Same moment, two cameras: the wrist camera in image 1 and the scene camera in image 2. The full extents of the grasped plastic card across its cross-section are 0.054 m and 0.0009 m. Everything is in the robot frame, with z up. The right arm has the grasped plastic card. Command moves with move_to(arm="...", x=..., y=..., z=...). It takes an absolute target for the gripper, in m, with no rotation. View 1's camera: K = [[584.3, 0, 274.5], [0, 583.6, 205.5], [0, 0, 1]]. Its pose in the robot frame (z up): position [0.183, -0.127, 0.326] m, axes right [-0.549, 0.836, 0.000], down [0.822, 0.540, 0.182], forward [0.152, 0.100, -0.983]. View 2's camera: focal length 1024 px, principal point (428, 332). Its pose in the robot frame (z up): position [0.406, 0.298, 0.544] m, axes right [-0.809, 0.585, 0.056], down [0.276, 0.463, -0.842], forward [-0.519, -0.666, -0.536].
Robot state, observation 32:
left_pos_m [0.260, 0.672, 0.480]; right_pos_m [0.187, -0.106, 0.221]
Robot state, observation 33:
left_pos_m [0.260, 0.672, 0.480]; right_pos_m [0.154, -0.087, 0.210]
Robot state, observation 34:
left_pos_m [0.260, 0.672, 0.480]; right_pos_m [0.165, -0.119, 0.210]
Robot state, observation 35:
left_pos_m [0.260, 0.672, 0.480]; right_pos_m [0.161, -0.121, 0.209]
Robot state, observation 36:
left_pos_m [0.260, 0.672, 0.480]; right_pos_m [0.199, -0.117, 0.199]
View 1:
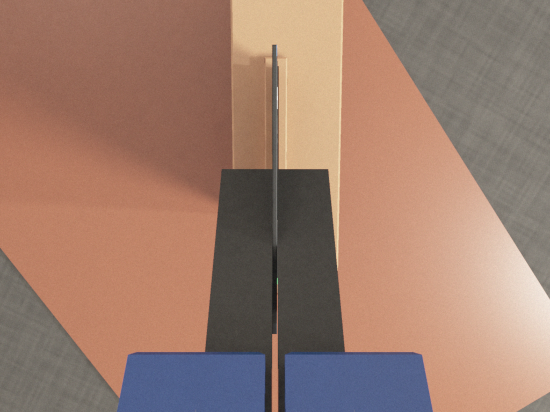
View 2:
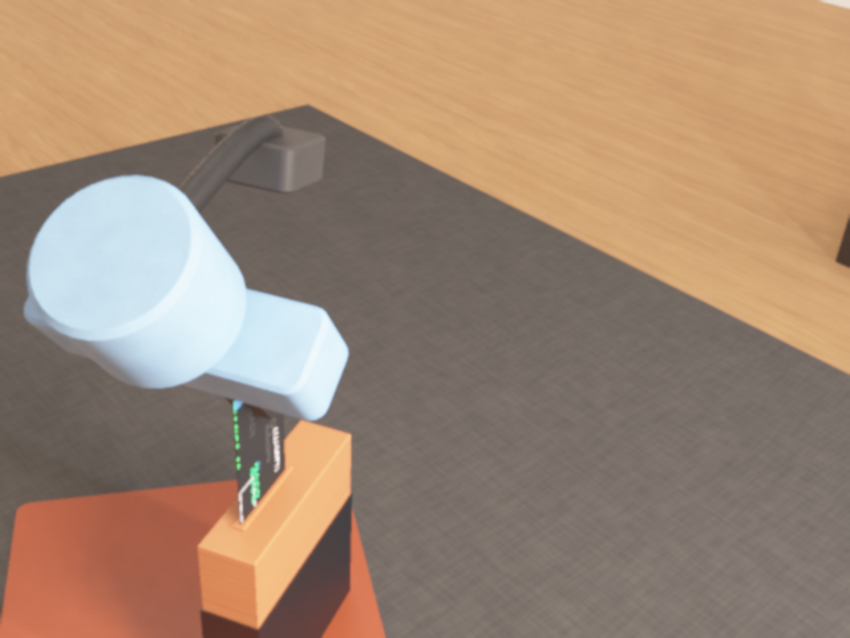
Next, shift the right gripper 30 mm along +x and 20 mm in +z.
move_to(arm="right", x=0.229, y=-0.117, z=0.219)

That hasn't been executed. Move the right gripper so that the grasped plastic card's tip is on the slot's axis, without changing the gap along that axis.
move_to(arm="right", x=0.199, y=-0.117, z=0.199)
